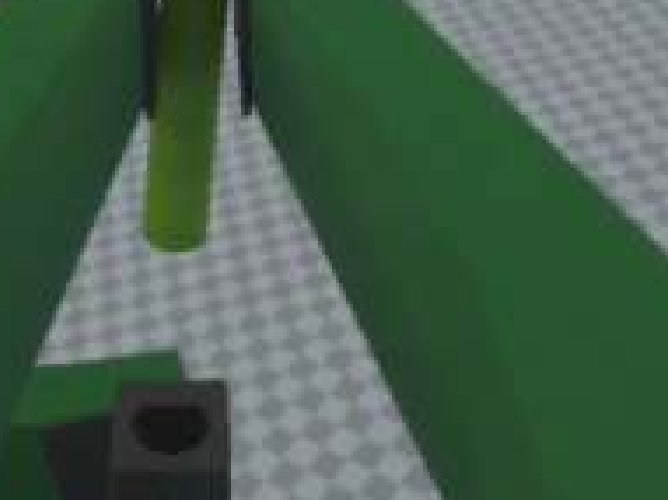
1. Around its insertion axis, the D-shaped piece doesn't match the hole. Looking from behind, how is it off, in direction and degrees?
Clockwise by 14.3°

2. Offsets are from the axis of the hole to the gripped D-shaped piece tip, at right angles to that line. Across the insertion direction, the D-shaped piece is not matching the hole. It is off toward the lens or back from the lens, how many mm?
Back from the lens, 6.5 mm.

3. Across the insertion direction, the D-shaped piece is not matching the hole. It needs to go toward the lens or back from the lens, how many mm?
Toward the lens, 6.5 mm.

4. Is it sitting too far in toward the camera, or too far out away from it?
Too far out away from it

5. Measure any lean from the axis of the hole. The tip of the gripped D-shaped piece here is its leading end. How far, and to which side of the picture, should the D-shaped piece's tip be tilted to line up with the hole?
4.9° to the right

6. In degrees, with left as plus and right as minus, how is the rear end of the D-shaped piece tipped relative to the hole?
-4.9°

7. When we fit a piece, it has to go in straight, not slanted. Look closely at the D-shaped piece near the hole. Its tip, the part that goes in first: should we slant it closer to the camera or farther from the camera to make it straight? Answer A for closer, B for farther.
B
